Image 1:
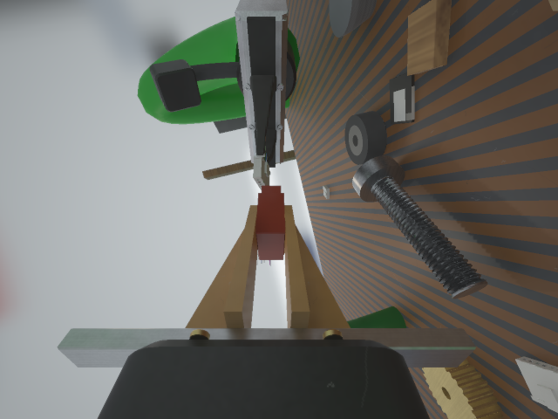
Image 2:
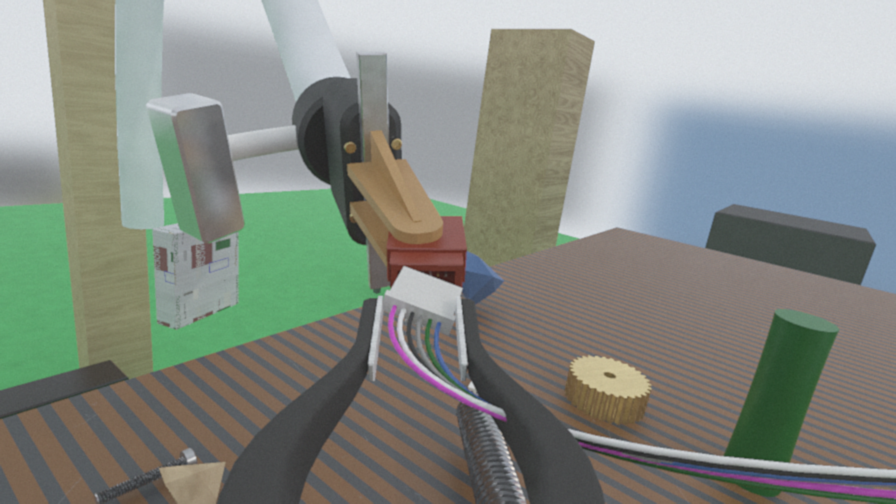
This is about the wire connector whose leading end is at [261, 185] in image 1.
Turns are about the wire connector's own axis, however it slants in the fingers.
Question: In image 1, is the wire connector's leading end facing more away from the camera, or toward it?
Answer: toward

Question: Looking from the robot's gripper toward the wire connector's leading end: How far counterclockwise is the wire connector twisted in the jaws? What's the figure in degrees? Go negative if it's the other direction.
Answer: -14

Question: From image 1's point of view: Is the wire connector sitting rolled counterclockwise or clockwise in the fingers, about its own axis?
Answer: counterclockwise

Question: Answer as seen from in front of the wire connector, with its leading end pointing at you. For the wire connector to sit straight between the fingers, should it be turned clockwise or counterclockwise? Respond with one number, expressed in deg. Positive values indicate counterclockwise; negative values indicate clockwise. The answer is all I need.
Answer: -14

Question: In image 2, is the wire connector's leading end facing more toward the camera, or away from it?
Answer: away
